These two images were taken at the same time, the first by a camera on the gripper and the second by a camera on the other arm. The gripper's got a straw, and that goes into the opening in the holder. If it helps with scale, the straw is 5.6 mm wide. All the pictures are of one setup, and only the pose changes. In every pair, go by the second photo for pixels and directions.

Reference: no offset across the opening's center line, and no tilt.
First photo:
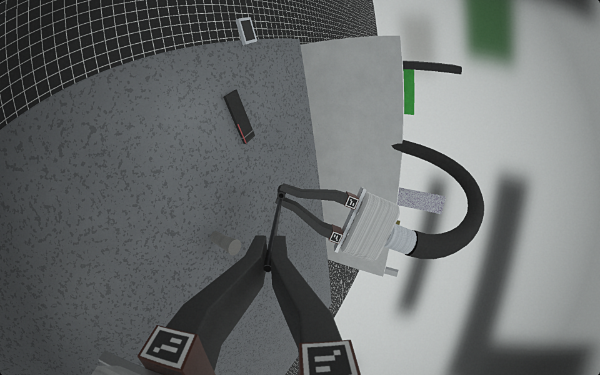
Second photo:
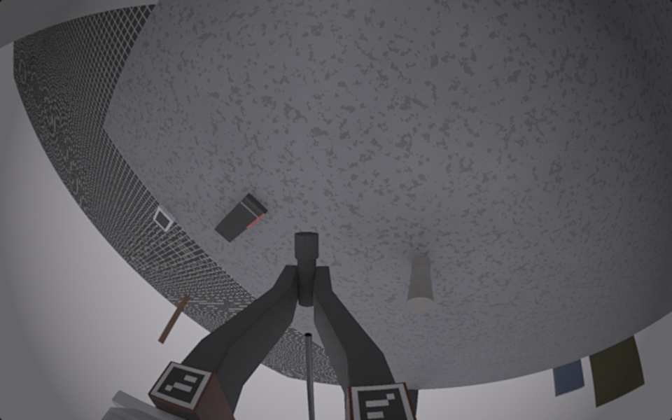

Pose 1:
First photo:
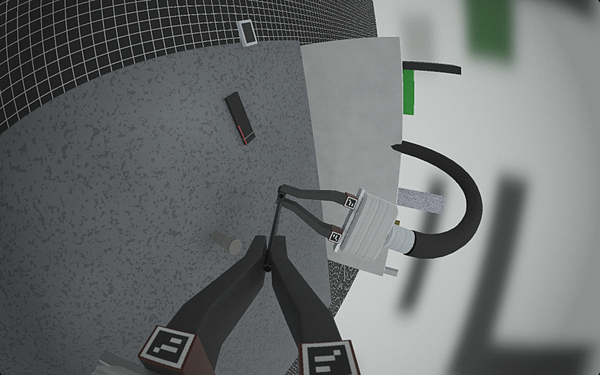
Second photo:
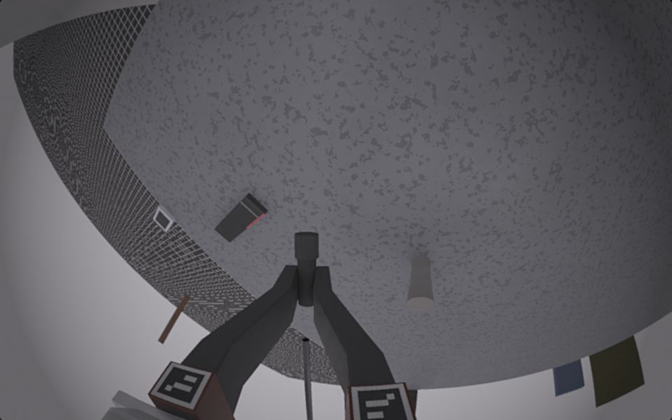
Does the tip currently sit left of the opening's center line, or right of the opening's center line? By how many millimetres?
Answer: Left, 1.7 mm
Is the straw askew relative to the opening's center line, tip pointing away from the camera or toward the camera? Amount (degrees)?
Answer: 0 deg
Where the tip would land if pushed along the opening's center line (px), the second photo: (304, 302)

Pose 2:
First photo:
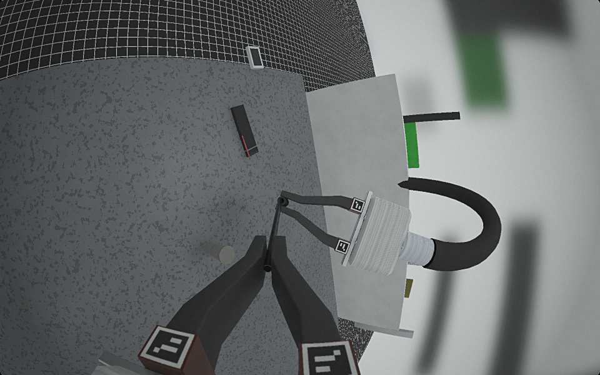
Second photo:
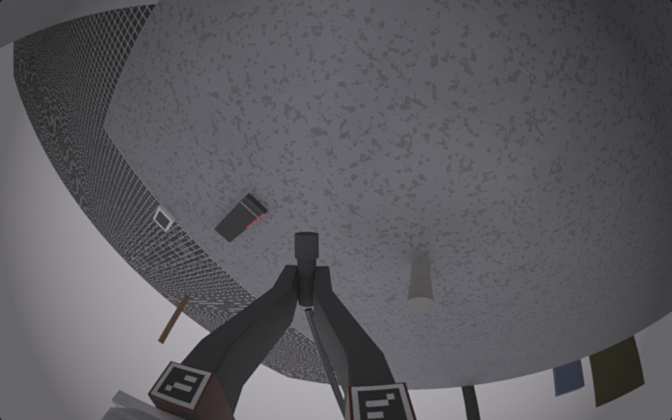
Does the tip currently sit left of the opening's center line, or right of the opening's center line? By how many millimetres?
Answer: Right, 0.5 mm
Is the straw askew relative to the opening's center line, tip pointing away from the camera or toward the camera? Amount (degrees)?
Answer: Away, 11 deg
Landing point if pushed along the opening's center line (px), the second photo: (308, 302)

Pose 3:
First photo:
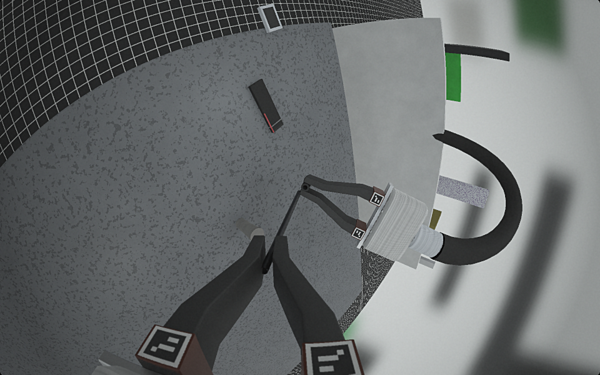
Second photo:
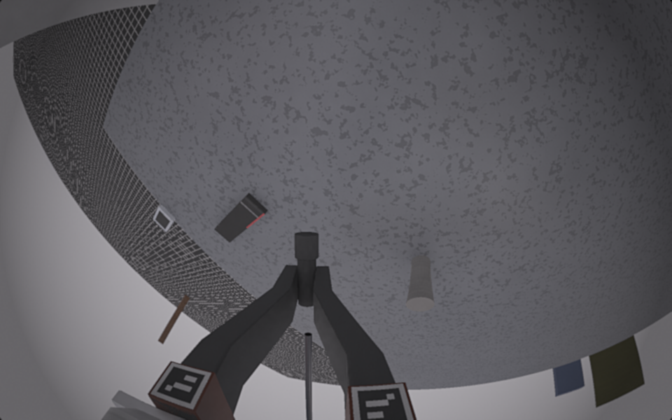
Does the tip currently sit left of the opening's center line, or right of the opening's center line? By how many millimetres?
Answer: Right, 0.1 mm
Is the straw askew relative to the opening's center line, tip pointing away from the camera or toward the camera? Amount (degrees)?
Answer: Away, 2 deg
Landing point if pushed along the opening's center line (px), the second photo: (307, 300)

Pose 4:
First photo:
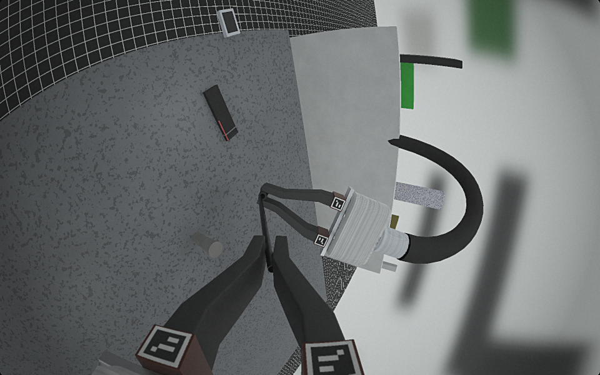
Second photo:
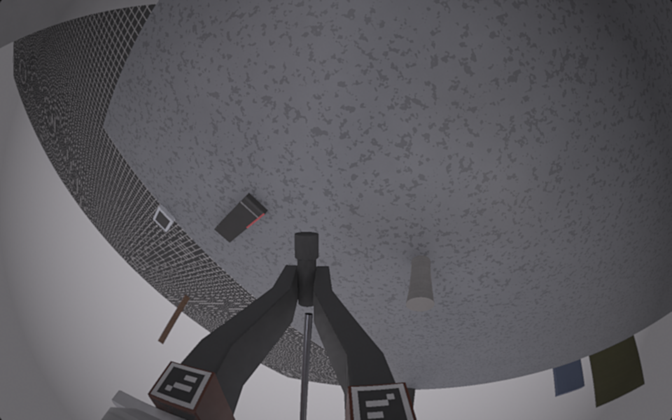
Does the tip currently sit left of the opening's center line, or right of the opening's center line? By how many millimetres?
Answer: Right, 0.9 mm
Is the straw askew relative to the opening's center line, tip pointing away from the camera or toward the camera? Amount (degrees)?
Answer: Away, 9 deg
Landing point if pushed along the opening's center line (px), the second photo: (308, 301)
